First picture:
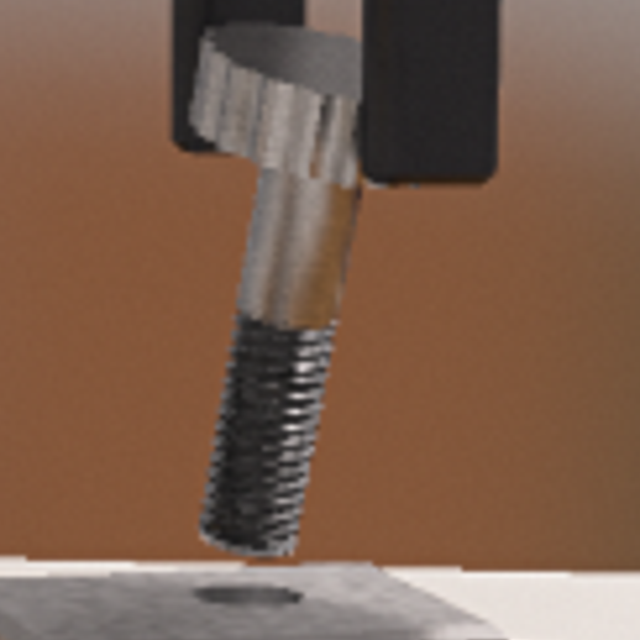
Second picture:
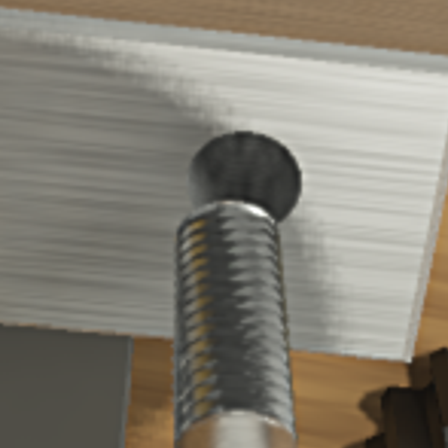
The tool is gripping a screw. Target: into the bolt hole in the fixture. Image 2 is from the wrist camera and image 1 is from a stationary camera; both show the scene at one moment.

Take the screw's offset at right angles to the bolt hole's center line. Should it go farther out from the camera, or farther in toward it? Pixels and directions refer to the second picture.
Farther in toward the camera, 3.0 mm.
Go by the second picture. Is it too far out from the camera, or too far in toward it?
Too far out from the camera, 3.0 mm.
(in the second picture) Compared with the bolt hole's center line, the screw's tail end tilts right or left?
right
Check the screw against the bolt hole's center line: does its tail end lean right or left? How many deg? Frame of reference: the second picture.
3.2° right
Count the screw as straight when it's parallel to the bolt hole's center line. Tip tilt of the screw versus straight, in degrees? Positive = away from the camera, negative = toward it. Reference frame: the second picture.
-13.6°
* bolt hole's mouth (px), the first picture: (248, 595)
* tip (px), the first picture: (246, 539)
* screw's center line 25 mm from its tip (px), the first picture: (281, 342)
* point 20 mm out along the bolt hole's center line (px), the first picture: (250, 430)
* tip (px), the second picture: (227, 238)
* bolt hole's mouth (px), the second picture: (244, 183)
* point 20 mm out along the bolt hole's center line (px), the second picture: (242, 276)
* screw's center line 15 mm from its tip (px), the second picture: (231, 340)
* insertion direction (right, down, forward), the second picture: [0.00, -0.46, 0.89]
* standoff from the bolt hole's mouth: 7.5 mm
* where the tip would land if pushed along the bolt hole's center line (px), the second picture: (228, 205)
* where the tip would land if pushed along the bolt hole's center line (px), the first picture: (245, 600)
